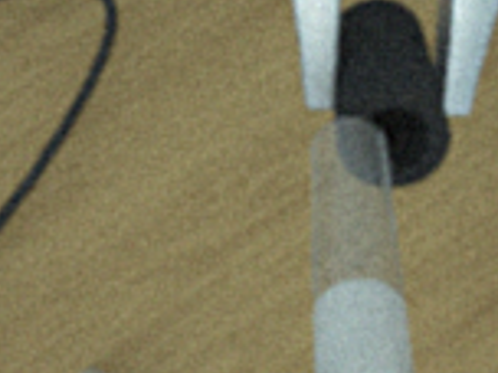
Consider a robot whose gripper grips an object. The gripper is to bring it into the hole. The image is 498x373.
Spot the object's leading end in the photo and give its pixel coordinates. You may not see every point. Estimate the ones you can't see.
(348, 146)

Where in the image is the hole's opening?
(394, 140)

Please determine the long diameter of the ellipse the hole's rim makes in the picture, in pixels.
74

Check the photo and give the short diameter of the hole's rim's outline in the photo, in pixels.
64

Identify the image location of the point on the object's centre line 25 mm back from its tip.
(354, 236)

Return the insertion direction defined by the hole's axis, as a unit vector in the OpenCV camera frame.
[-0.02, -0.55, 0.83]

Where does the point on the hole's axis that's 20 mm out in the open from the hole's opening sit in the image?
(405, 205)

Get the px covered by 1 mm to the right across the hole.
5.8

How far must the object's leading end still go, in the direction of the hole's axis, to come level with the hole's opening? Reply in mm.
5.8 mm

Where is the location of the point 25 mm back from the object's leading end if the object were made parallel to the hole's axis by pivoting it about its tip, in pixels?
(356, 233)

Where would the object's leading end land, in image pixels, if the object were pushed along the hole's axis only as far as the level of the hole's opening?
(346, 128)

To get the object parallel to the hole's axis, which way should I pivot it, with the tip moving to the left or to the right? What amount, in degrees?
1° left

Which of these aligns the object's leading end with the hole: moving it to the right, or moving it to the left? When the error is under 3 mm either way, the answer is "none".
right

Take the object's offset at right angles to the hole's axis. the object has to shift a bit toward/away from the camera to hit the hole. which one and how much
away, 3.5 mm

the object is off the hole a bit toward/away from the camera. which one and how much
toward, 3.5 mm
